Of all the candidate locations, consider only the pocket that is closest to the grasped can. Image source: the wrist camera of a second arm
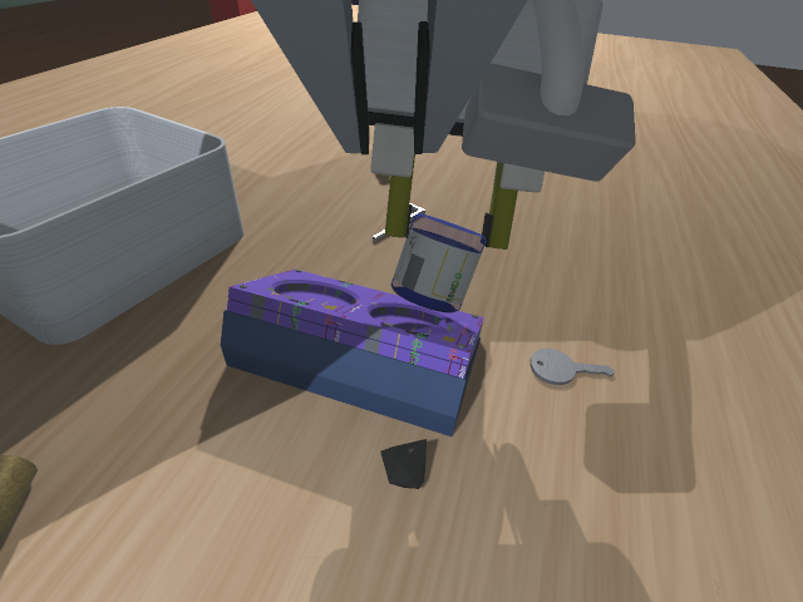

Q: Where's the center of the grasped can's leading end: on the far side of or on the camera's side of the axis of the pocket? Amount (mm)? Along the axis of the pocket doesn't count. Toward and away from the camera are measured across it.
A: Hard to tell from this view: probably between 4 mm to the camera's side and 8 mm to the far side. I'd look again from closer, or from another side.
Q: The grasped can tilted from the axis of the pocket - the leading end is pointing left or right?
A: Left
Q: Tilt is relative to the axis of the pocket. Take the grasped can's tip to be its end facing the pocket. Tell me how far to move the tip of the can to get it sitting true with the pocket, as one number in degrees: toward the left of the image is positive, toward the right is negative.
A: -8°
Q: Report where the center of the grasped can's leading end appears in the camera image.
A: (424, 299)
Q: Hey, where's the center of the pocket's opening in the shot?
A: (412, 317)
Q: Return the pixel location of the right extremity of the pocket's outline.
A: (454, 326)
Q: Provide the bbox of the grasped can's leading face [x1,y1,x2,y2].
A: [393, 286, 455, 312]
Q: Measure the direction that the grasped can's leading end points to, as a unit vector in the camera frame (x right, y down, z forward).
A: [-0.32, 0.92, 0.24]
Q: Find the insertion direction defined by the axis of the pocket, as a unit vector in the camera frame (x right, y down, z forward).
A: [-0.19, 0.95, 0.25]
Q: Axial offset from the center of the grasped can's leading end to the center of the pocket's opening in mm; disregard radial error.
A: 11 mm
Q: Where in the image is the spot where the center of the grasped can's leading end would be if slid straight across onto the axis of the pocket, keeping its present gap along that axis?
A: (415, 299)
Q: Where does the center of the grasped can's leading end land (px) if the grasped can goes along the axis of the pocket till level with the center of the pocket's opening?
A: (420, 316)
